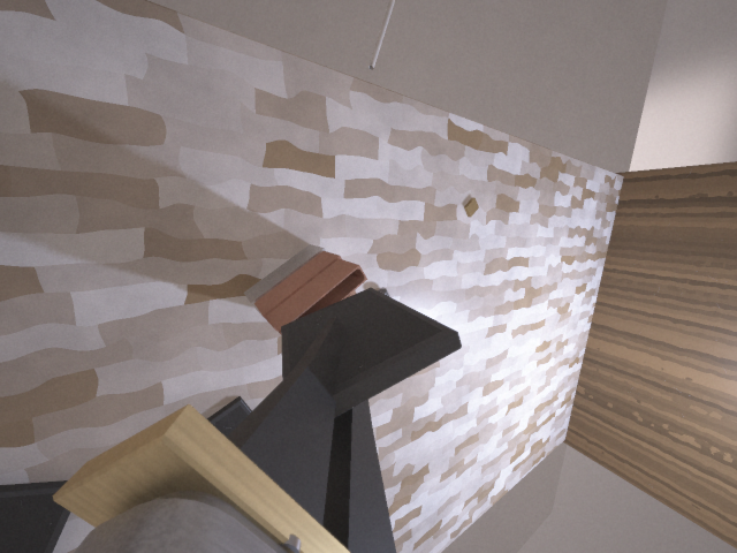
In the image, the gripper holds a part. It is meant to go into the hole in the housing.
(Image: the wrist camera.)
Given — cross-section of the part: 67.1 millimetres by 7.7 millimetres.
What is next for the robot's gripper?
Swing the part's rear end 14 deg to the right and 5 deg toward the bottom of the picture, pivoting on its leading end. Turn it 14 deg anticlockwise, as seen from its rear end. Move the part 2.8 mm toward the top of the picture. Then slide it straight in.
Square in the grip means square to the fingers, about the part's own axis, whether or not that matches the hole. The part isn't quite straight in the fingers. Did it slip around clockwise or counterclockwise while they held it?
It slipped around clockwise, 14 degrees.
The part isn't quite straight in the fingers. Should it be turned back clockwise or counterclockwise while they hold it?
It should be turned back counterclockwise, 14 degrees.
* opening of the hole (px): [326, 303]
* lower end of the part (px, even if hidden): [329, 310]
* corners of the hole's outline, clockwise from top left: [280, 331], [359, 267], [365, 278], [290, 343]
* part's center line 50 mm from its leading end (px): [347, 334]
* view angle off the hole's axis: 30 deg
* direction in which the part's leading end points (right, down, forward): [-0.31, -0.13, 0.94]
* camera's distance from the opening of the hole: 19.5 cm
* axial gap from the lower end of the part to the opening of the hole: 7.7 mm
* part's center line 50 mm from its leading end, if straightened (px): [369, 338]
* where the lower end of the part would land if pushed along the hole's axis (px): [325, 307]
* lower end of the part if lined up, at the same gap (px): [331, 306]
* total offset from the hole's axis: 3.0 mm
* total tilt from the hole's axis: 15 deg
